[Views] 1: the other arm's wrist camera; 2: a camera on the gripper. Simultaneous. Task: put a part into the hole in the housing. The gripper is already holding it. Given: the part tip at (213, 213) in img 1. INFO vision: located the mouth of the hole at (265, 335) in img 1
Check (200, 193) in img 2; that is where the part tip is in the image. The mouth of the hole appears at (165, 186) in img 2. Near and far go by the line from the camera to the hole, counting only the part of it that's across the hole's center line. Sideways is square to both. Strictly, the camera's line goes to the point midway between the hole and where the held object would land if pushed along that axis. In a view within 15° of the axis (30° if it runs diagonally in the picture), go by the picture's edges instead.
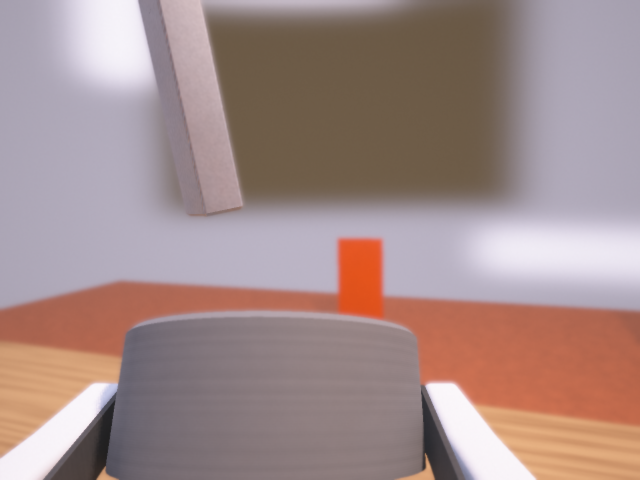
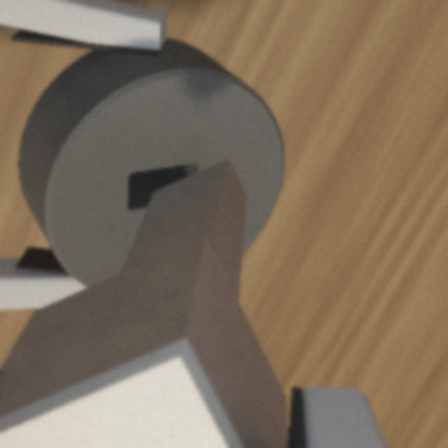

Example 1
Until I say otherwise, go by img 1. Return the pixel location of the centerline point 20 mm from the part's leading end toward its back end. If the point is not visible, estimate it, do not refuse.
(193, 119)
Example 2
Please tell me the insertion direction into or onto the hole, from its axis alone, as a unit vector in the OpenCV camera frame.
[0.00, 0.94, -0.34]
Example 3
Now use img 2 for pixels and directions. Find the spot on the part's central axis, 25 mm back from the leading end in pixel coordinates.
(188, 240)
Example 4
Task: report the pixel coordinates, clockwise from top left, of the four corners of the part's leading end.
(157, 193), (227, 162), (242, 194), (173, 224)
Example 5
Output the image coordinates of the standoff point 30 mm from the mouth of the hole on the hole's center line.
(224, 255)
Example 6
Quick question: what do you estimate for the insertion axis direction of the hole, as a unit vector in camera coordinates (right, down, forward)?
[-0.47, -0.36, 0.81]
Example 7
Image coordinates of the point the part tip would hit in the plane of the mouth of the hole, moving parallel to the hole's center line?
(150, 140)
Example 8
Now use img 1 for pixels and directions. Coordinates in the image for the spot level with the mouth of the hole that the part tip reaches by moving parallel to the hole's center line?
(203, 332)
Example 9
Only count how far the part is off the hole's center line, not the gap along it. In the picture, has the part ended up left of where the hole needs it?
Yes
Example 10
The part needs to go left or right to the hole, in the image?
Right
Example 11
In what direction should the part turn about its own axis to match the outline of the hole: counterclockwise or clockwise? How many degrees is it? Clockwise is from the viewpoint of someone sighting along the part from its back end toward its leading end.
27.3° clockwise
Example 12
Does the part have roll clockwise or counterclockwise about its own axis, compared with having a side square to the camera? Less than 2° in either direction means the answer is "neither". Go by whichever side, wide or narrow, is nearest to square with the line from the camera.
counterclockwise
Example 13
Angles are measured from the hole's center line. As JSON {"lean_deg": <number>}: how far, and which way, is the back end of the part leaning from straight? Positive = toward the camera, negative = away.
{"lean_deg": 27.4}
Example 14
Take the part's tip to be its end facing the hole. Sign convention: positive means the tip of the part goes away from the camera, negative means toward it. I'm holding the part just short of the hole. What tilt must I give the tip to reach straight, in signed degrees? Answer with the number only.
-27.4
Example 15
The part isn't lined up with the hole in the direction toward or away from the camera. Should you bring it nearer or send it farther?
Farther
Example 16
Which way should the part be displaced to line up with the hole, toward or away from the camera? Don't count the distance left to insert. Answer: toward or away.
away
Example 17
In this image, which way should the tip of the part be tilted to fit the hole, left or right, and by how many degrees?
Left, 15.2 degrees
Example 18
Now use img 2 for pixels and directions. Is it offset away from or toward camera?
Toward
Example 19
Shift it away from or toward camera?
Away
